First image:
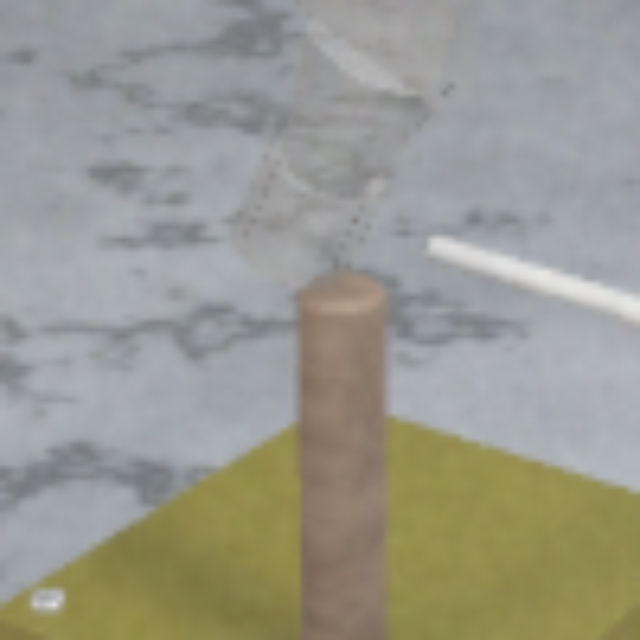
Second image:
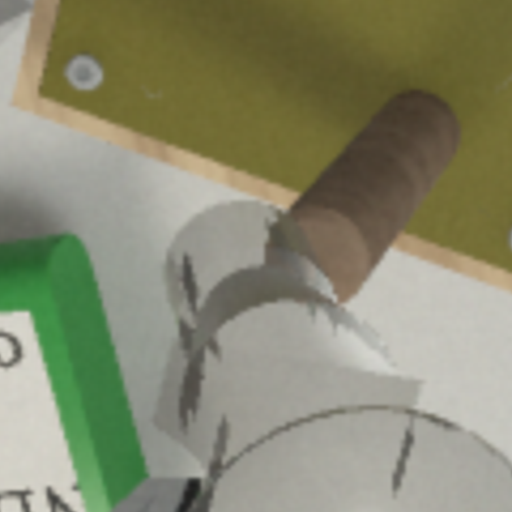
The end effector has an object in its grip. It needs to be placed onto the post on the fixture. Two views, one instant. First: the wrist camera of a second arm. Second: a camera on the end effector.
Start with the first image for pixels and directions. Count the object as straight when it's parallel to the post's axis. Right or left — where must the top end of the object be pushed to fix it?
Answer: It must be pushed to the left.
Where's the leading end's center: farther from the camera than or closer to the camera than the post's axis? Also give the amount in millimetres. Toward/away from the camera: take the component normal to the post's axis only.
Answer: 2.0 mm farther
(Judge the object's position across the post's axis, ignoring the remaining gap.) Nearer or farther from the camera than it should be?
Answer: farther
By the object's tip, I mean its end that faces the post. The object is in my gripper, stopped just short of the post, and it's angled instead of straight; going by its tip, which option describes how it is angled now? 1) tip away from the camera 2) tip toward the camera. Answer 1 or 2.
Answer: 1
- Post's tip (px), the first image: [341, 287]
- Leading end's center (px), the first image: [289, 253]
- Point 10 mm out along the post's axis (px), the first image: [340, 210]
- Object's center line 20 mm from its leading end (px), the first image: [349, 120]
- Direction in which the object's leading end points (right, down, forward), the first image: [-0.41, 0.81, 0.42]
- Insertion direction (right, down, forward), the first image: [-0.03, 0.95, 0.32]
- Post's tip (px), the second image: [314, 261]
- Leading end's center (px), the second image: [240, 270]
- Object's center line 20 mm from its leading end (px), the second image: [271, 352]
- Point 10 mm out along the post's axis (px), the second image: [287, 293]
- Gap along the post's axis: 3.8 mm
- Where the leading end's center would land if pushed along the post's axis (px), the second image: [250, 258]
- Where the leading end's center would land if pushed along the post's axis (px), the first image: [289, 281]
